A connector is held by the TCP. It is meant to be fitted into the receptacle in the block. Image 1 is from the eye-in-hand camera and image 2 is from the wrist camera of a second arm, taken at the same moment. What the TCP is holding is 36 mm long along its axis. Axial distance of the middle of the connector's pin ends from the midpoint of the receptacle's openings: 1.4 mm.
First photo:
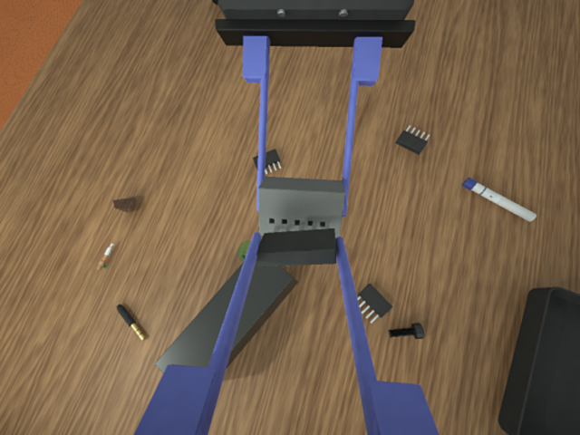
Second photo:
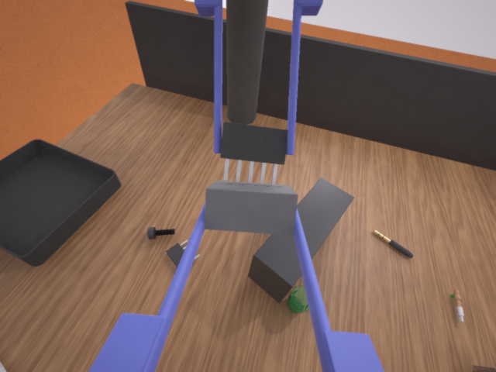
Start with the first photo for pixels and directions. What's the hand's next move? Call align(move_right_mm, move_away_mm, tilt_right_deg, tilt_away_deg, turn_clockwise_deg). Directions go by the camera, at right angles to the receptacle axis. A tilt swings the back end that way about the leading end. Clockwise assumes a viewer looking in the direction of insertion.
align(-3.3, -1.0, 3, -2, 11)
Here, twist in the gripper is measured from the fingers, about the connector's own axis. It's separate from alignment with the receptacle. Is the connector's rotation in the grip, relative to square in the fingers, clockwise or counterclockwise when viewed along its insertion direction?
Counterclockwise
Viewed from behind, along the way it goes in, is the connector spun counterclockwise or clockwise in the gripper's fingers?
counterclockwise
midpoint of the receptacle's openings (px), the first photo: (297,222)
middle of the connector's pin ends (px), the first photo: (302,225)
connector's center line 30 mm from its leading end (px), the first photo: (296,252)
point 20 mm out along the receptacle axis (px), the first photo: (294,238)
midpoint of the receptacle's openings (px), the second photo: (254,185)
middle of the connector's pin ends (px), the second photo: (249,182)
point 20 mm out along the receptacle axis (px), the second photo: (256,154)
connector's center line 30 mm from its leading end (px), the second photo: (254,136)
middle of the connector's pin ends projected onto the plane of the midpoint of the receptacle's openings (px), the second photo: (249,184)
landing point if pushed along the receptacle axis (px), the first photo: (302,224)
